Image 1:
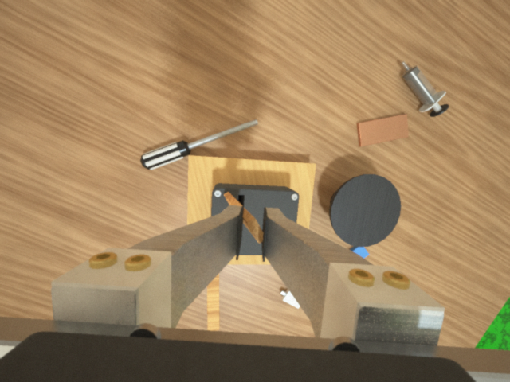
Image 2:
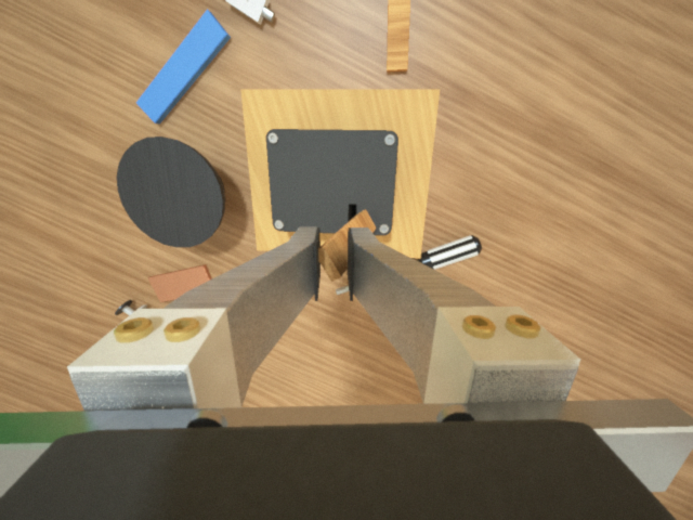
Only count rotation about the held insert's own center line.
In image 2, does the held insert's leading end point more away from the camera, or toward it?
Away

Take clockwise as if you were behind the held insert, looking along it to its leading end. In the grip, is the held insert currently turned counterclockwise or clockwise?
Counterclockwise

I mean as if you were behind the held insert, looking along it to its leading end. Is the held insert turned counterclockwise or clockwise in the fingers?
Counterclockwise

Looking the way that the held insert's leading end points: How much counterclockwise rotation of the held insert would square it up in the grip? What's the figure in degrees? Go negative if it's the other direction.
-32
